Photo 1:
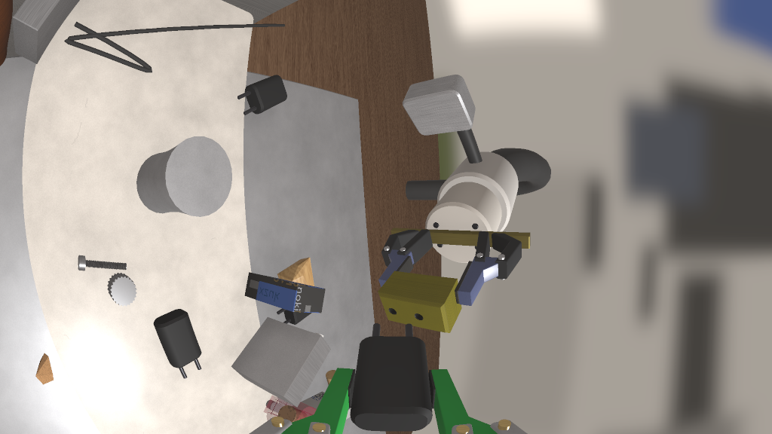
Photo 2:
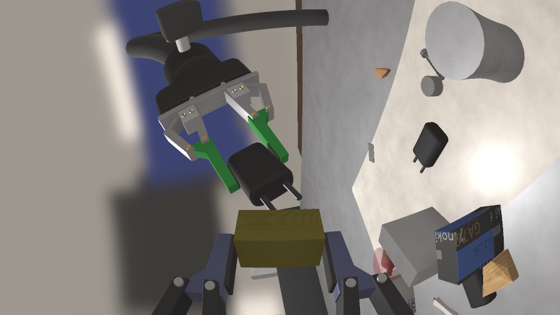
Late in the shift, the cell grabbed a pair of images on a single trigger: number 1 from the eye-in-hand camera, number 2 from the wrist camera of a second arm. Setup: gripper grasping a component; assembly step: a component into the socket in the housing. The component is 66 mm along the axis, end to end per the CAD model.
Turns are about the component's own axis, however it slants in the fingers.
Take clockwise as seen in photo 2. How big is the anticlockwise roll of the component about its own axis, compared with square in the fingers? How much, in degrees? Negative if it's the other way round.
0
